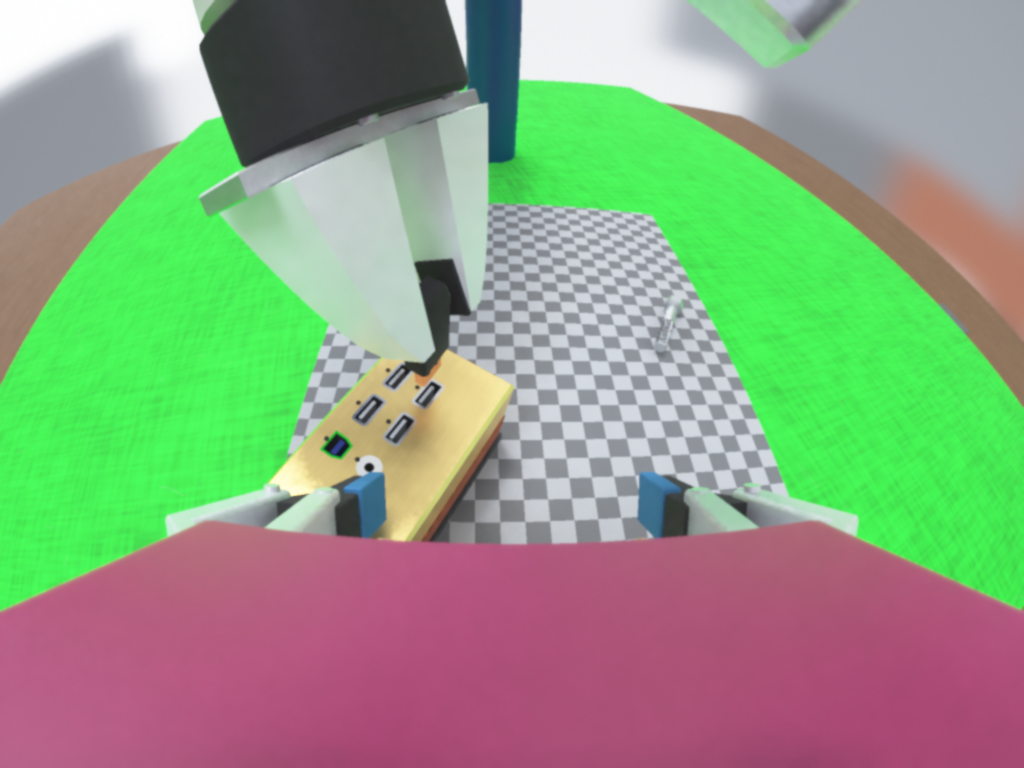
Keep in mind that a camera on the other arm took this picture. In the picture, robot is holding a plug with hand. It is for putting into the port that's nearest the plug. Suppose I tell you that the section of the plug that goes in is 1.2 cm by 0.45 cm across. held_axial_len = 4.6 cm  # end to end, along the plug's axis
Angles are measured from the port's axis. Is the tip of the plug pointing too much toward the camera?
No
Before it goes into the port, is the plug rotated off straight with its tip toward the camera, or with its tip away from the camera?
It's rotated with its tip away from the camera.
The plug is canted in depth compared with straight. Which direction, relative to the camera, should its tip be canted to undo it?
Toward the camera
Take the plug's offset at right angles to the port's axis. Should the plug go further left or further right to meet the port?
right
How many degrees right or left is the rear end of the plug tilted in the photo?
5.0° left.
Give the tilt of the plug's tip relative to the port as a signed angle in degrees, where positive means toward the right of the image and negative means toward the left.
+5.0°
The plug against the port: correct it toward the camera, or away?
toward the camera
